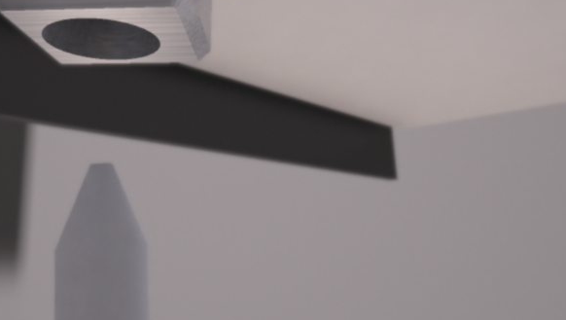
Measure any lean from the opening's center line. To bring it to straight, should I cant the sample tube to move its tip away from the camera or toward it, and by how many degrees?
Tip away from the camera, 3°
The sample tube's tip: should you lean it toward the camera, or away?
away
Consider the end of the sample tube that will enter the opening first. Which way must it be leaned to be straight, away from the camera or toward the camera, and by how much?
Away from the camera, 3°
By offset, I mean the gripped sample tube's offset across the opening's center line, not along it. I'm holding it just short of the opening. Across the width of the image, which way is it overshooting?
To the right.
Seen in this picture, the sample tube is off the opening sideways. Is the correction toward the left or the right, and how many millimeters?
Toward the left, 2 mm
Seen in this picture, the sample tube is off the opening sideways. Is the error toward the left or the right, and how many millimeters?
Toward the right, 2 mm
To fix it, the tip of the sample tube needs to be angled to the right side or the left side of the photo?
It needs to be angled to the right side.
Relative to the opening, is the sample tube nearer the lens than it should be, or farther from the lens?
Farther
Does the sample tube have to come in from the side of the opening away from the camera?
Yes
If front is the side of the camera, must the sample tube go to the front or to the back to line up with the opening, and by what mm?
To the front, 11 mm.
